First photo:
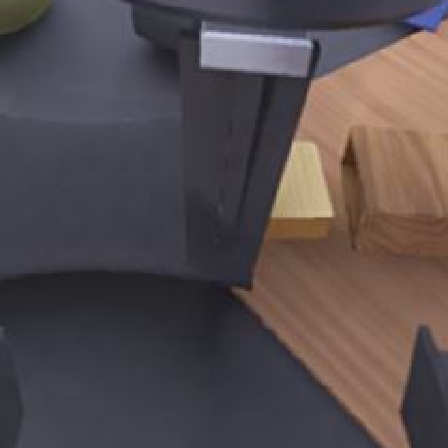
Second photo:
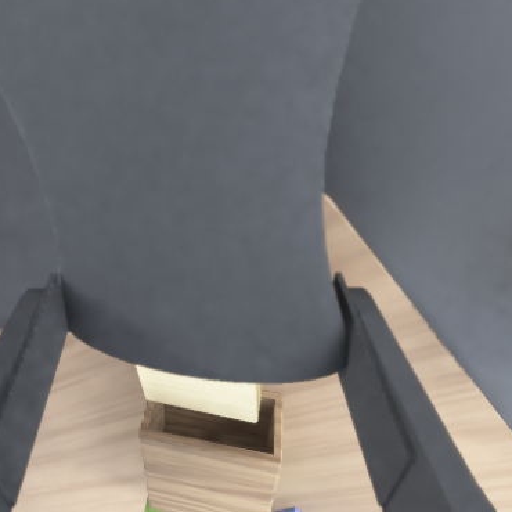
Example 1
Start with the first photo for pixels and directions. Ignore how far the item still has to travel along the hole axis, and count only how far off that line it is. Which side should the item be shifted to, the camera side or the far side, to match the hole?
The far side, 1.5 mm.
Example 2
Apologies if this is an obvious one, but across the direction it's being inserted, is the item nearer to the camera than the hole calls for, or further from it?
nearer
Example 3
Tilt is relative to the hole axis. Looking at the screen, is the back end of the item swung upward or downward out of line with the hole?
downward
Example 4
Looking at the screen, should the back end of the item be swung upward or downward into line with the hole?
upward
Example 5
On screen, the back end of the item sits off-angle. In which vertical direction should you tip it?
Up
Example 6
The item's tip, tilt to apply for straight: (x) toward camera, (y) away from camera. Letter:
x
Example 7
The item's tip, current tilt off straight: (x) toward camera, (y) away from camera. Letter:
y
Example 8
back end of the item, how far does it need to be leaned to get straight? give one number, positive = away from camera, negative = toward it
+4°
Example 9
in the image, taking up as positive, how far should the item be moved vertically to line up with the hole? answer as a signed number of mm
+1.3 mm
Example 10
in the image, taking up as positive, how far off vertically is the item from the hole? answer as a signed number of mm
-1.3 mm
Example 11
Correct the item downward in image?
No
